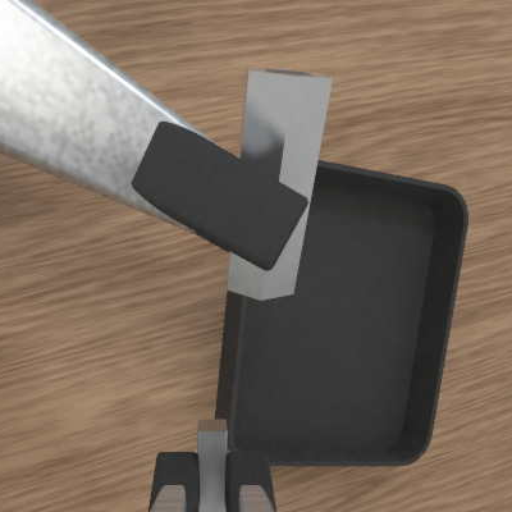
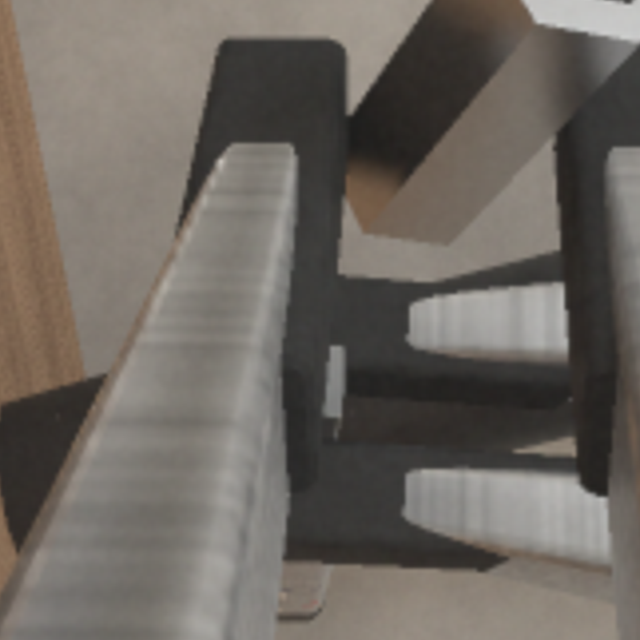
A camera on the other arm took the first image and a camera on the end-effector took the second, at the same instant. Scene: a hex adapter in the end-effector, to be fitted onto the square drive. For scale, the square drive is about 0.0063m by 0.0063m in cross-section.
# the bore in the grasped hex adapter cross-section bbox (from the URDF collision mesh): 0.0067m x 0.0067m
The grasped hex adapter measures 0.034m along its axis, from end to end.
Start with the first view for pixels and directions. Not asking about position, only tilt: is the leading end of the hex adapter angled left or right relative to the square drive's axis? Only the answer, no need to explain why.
left

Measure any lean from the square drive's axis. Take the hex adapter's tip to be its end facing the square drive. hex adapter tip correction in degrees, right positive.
5.0

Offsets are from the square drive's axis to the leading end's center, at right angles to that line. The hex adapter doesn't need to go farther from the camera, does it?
Yes, it does.

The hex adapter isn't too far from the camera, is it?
No, it isn't.

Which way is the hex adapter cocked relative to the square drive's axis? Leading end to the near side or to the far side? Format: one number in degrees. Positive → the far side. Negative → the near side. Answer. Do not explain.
14.6

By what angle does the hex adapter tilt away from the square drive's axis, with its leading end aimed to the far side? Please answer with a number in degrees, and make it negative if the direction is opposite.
14.6

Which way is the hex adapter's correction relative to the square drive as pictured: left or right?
Left

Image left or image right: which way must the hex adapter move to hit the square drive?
Image left

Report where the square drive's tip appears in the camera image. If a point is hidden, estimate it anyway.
(212, 425)

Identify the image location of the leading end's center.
(258, 285)

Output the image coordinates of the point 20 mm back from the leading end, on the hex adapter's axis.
(274, 171)

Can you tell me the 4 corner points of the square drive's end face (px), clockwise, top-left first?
(198, 419), (226, 419), (227, 431), (197, 431)

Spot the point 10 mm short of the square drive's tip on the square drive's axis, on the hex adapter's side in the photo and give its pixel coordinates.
(212, 382)

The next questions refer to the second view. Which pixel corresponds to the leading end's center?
(406, 169)

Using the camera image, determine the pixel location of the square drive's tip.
(309, 379)

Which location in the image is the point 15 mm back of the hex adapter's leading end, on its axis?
(475, 83)

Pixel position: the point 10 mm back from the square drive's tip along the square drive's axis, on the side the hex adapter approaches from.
(312, 350)

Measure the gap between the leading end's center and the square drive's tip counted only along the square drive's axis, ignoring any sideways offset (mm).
31

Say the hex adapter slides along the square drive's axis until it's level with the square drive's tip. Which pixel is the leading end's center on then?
(380, 288)

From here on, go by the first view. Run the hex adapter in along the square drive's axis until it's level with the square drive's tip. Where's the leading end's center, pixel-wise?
(254, 437)
